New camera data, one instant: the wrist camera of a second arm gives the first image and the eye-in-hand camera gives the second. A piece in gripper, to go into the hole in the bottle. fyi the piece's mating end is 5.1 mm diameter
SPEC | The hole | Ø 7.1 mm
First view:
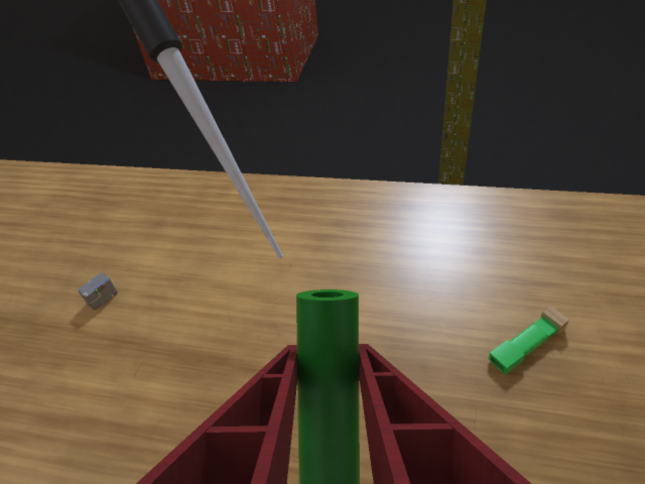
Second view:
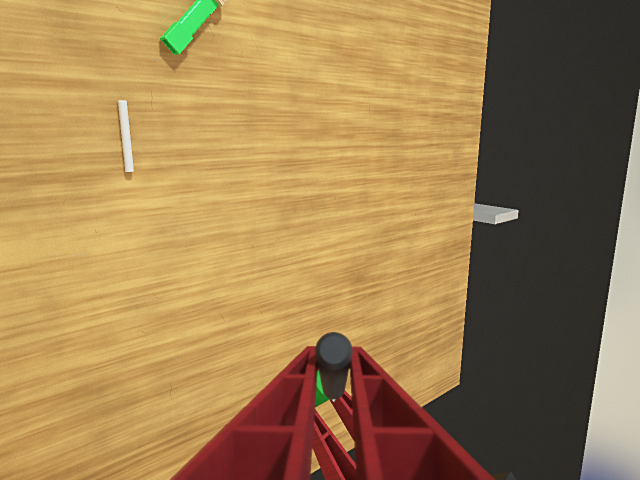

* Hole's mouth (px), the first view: (327, 294)
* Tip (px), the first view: (281, 257)
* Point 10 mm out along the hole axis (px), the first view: (326, 249)
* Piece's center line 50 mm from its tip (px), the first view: (168, 55)
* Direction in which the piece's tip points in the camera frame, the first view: [0.49, 0.86, -0.10]
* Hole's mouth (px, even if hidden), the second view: (329, 381)
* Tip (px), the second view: (333, 400)
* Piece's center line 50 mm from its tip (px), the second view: (333, 388)
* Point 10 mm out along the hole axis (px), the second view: (340, 375)
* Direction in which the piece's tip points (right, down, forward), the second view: [0.02, 0.37, 0.93]
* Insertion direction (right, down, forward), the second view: [-0.45, 0.49, 0.74]
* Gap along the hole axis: 8.9 mm
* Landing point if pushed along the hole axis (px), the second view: (323, 405)
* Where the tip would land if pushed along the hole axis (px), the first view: (282, 300)
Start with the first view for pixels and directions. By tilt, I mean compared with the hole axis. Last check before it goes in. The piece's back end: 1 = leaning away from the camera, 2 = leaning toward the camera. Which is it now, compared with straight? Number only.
1
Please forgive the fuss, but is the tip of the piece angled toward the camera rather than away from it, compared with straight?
Yes
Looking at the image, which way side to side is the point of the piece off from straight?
Right
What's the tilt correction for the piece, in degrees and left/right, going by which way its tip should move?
29° left
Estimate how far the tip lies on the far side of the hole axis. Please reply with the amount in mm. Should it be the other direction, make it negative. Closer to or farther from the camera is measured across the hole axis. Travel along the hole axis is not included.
-5.9
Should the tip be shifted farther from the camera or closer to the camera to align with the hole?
Farther
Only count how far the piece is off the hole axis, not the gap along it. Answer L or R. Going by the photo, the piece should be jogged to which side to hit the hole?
R
